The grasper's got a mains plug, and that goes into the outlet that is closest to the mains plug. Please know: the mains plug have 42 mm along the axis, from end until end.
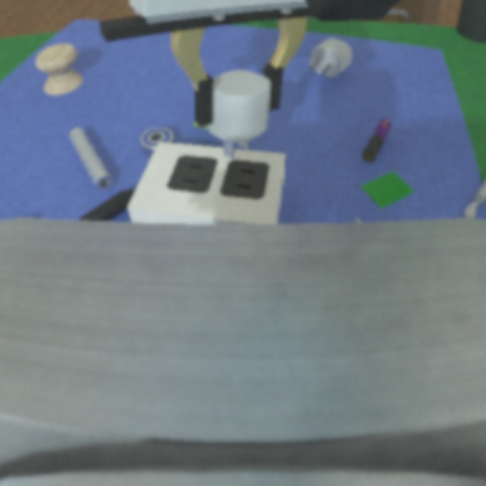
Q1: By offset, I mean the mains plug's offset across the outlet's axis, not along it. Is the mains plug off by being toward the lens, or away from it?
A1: Toward the lens, 2.8 mm.

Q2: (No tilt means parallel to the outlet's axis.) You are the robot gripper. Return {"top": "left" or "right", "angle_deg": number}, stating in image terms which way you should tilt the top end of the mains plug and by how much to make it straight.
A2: {"top": "left", "angle_deg": 4}

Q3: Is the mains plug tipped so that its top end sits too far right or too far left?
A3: right

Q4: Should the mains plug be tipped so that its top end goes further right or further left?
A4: left

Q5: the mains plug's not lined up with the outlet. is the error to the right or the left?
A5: to the left

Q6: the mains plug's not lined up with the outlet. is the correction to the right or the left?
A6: to the right

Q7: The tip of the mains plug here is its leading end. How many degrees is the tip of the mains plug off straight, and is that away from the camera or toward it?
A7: 6°, toward the camera

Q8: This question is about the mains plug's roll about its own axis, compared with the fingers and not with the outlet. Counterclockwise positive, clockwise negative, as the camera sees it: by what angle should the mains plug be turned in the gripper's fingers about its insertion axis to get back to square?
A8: -23°

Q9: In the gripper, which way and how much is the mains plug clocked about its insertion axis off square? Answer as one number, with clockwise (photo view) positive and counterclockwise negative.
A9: -23°

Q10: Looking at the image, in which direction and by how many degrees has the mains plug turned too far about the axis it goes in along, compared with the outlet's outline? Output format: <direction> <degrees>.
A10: clockwise 30

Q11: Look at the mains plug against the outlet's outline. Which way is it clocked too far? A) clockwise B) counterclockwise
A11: A

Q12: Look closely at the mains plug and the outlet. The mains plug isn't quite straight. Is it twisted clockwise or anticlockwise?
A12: clockwise
